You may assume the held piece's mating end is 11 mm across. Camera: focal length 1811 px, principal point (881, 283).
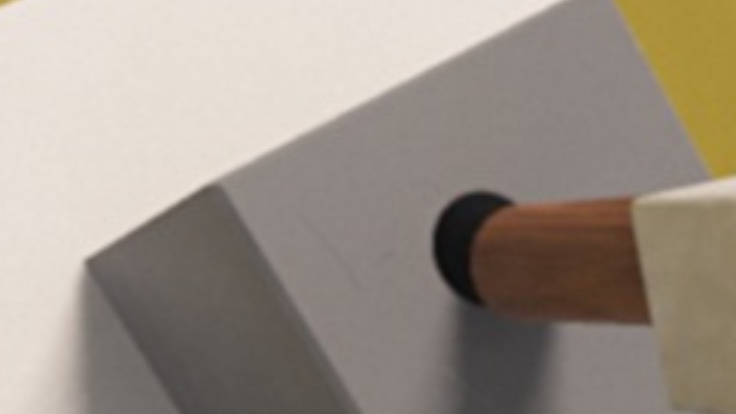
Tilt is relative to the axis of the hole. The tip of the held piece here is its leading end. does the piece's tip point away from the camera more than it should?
yes
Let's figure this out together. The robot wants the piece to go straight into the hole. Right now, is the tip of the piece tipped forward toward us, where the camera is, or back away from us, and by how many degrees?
Back away from us, 7 degrees.
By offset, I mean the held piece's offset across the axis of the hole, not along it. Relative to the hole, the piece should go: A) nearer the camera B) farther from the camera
A
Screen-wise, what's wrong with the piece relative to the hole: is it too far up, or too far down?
It's too far down on the screen.
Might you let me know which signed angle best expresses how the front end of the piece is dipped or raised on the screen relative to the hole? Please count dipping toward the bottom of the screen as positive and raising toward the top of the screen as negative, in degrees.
-8°
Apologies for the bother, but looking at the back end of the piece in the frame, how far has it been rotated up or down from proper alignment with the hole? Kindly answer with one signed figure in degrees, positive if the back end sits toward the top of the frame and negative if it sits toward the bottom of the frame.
-8°
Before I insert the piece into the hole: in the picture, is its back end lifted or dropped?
Dropped
